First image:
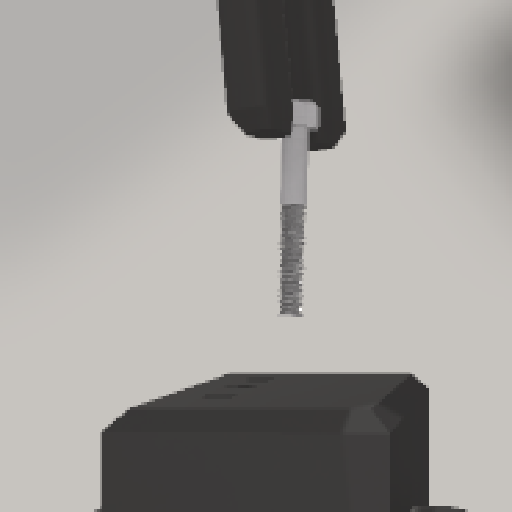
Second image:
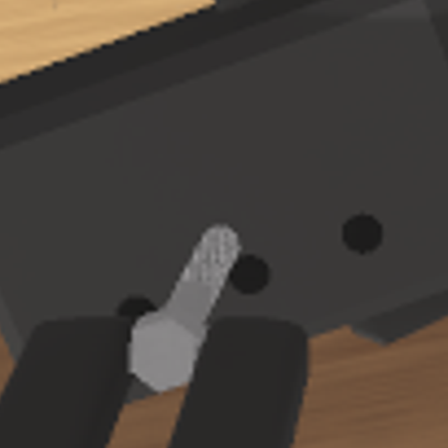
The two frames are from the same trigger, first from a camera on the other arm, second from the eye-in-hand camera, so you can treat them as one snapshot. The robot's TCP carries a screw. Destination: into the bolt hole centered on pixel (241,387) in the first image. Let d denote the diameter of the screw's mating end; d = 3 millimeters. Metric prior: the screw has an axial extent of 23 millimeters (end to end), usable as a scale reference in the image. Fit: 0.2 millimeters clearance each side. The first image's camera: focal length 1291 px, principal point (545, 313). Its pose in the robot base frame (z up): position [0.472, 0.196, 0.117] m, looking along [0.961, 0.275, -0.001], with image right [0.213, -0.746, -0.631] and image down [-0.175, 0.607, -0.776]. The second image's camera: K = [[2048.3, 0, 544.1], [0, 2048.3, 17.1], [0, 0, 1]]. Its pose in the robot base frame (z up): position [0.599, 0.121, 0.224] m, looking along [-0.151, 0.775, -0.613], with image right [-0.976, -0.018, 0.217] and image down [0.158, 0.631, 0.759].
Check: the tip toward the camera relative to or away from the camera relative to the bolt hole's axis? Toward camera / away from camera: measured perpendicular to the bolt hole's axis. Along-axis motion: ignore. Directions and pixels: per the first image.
Toward

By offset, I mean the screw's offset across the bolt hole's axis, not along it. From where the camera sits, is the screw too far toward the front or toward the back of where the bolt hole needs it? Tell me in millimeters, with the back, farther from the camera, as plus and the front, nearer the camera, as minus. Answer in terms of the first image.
-1.8 mm

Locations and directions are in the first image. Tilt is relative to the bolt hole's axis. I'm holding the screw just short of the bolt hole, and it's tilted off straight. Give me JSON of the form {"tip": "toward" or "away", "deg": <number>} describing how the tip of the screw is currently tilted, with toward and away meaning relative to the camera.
{"tip": "toward", "deg": 2}

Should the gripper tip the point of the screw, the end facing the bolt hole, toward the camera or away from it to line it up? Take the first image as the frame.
Away from it

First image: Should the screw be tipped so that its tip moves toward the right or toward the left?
Its tip should move toward the right.
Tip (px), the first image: (290, 315)
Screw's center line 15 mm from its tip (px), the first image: (293, 179)
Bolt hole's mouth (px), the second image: (249, 274)
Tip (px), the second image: (220, 243)
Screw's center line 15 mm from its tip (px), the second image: (186, 311)
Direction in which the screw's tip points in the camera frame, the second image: [0.01, -0.21, 0.98]
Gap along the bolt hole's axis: 8.0 mm
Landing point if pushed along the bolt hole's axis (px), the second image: (232, 211)
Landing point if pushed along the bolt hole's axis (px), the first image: (290, 388)
